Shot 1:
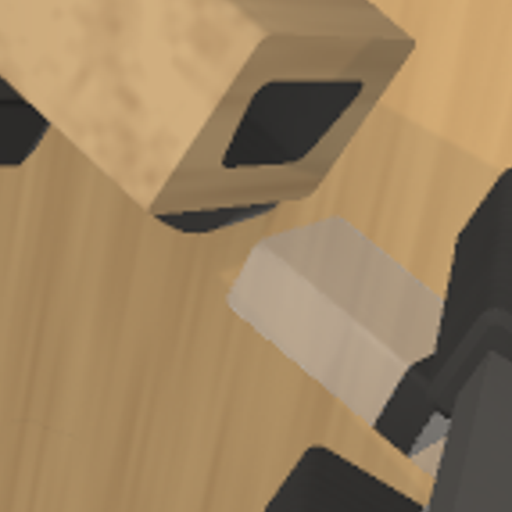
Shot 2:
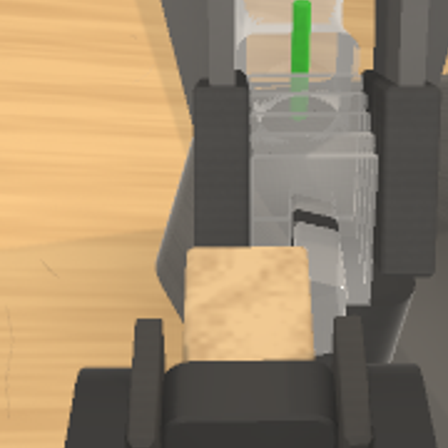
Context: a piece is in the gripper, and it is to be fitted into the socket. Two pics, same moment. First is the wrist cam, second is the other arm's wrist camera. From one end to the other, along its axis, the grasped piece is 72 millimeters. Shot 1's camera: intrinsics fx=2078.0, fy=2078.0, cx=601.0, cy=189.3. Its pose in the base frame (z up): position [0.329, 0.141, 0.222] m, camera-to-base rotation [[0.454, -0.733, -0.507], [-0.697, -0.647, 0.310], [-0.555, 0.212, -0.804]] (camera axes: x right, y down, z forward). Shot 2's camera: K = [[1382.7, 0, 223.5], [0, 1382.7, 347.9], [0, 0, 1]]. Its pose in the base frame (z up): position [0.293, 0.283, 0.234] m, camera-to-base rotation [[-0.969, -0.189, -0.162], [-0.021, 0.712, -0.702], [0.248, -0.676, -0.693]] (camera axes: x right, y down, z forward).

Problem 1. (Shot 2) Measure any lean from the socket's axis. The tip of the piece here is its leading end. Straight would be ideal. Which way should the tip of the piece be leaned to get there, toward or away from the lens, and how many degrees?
Away from the lens, 5°
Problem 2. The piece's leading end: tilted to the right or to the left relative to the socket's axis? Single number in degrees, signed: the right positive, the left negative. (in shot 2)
1
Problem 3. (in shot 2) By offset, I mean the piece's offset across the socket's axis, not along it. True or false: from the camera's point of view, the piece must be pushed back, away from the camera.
False
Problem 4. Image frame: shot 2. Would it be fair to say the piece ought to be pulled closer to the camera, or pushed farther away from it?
pulled
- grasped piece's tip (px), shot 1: (278, 259)
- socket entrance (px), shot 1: (289, 123)
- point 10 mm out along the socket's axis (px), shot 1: (427, 246)
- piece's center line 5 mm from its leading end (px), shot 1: (348, 317)
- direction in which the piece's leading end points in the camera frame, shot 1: [-0.77, -0.61, 0.18]
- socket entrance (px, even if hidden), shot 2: (247, 315)
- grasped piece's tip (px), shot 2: (321, 319)
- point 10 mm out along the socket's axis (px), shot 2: (247, 252)
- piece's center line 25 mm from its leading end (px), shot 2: (307, 191)
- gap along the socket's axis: 2.7 mm
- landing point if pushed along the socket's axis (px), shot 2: (323, 337)
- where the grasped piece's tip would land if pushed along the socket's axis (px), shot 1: (244, 228)
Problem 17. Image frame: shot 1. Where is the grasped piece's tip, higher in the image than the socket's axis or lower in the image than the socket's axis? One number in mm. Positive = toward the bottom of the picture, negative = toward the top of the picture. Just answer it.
5.7
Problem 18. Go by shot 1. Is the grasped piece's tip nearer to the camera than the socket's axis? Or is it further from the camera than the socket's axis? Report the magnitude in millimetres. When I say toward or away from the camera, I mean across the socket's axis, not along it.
5.5 mm further
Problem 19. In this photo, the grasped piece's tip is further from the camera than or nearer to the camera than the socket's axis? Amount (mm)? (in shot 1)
5.5 mm further
